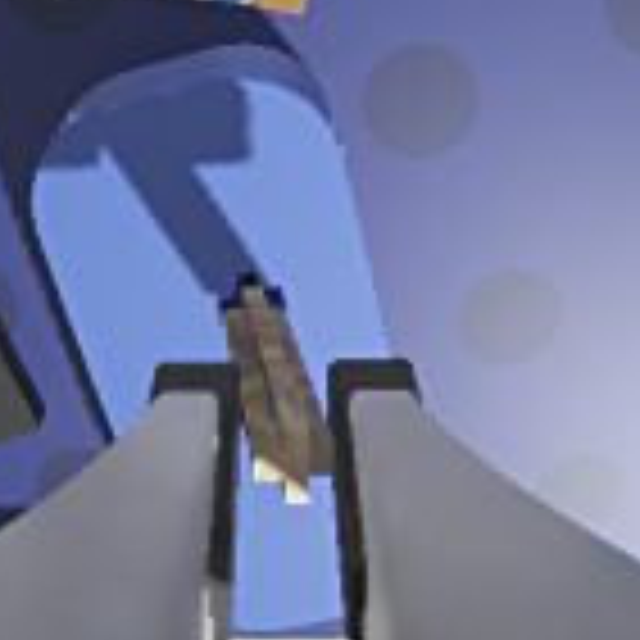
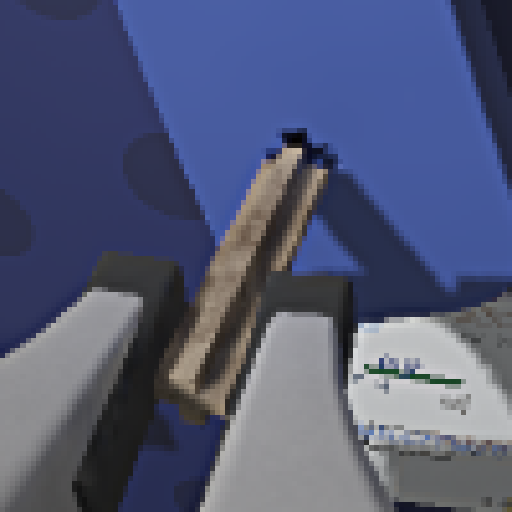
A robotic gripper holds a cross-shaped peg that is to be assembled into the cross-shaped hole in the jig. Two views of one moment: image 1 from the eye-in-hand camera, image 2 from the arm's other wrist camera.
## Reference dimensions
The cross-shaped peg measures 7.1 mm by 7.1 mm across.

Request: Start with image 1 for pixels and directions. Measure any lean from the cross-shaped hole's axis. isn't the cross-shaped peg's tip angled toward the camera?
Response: no
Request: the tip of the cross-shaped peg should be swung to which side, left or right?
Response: right
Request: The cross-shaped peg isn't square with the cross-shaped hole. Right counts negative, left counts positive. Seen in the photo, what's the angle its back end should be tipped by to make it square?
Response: 6°
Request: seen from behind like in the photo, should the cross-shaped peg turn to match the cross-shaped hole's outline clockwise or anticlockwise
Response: anticlockwise
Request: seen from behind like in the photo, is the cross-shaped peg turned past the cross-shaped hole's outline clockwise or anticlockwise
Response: clockwise
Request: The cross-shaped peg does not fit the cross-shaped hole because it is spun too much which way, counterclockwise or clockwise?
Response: clockwise
